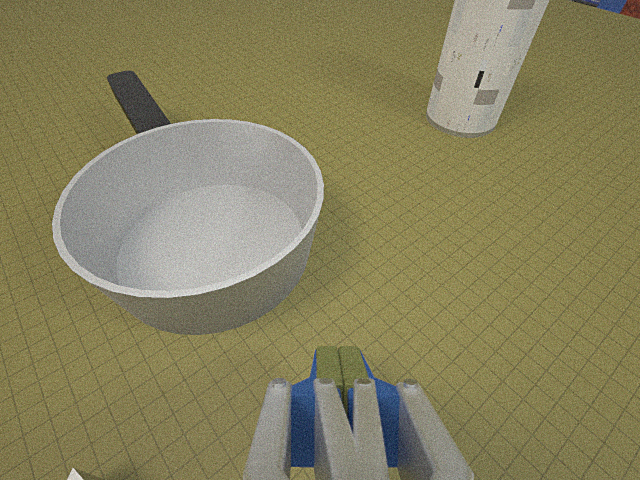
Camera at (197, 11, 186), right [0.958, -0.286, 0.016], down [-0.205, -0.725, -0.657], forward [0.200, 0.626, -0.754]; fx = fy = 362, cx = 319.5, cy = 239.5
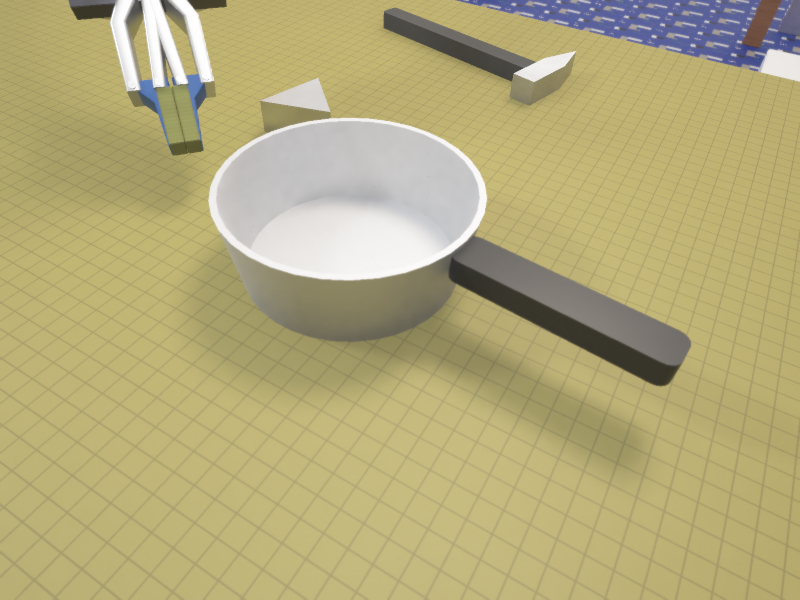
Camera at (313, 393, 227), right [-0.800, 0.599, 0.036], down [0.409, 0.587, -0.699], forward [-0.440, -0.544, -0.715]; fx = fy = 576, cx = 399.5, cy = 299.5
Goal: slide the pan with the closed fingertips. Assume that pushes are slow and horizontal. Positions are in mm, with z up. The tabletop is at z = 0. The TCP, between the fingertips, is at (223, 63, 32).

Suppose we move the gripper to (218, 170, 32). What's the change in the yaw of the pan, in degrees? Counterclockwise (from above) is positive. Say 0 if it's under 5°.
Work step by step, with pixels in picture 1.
The push goes from (337, 375) to (274, 210).
In picture 1, it goes mostly up.
The center of mass is at (204, 221). Projected to the push's height, it's at (199, 206).
The push's line passes right of the center of mass.
Pushing up, right of the center of mass, turns it counterclockwise.
Answer: 19

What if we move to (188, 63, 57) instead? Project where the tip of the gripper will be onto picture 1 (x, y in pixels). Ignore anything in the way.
(246, 376)
